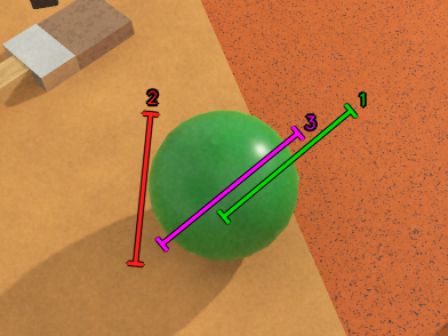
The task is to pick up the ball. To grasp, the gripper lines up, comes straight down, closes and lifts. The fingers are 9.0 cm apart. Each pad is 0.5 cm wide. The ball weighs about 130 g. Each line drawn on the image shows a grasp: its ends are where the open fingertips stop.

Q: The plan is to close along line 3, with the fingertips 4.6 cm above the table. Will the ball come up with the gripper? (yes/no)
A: yes
